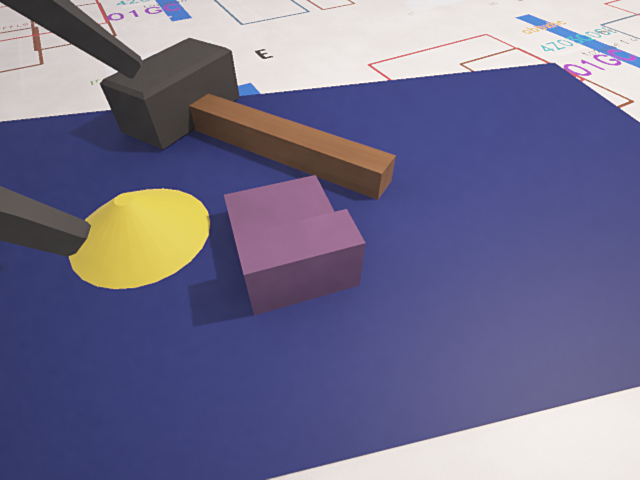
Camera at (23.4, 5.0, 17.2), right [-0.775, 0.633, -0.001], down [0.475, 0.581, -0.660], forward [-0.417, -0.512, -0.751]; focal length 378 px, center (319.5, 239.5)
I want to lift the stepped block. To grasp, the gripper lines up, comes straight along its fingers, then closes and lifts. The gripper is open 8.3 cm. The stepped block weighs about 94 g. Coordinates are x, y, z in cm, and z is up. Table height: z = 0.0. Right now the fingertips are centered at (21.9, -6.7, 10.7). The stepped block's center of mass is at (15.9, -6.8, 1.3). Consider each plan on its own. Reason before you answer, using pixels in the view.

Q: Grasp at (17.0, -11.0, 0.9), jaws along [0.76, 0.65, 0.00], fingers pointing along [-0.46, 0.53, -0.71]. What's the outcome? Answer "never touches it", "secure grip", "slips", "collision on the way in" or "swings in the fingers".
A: Open fingertips: (211, 267) and (254, 171)
Their height above the table: 0.9 cm
Way in: clear.
The fingers overlap it by 1.1 cm from their tips.
They meet a corner or a slope.
That's too steep for friction to hold.
Answer: slips

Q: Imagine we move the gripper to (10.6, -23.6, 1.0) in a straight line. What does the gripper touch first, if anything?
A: Path of the gripper's tip: (117, 133) to (224, 98)
Height above the table: 10.7 cm to 1.0 cm
After 15.5 cm, a finger hits the mallet at (198, 69).
Answer: The mallet

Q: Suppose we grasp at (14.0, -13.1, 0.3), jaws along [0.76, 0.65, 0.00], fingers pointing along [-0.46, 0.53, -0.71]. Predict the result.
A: Open fingertips: (241, 227) and (275, 148)
Their height above the table: 0.3 cm
Way in: a finger hits the mallet at (243, 120).
Answer: A finger hits the mallet on the way in.

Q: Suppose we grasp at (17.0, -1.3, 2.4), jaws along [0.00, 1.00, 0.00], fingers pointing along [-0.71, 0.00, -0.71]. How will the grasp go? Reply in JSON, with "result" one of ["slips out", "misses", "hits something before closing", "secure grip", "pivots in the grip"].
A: Open fingertips: (288, 253) and (412, 381)
Their height above the table: 2.4 cm
Way in: a finger hits the stepped block at (256, 249).
Answer: {"result": "hits something before closing"}

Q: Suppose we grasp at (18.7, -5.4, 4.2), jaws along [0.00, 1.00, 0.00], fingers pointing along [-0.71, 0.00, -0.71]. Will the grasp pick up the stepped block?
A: Open fingertips: (211, 198) and (312, 308)
Their height above the table: 4.2 cm
Way in: clear.
Between the pads: nothing. They close 0.5 cm short of it.
Answer: No.

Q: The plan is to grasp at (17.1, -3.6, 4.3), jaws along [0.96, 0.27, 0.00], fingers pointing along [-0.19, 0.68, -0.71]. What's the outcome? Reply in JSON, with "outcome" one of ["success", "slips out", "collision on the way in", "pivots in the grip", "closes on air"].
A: Open fingertips: (244, 318) and (357, 198)
Their height above the table: 4.3 cm
Way in: clear.
Between the pads: nothing. They close 0.7 cm short of it.
Answer: {"outcome": "closes on air"}
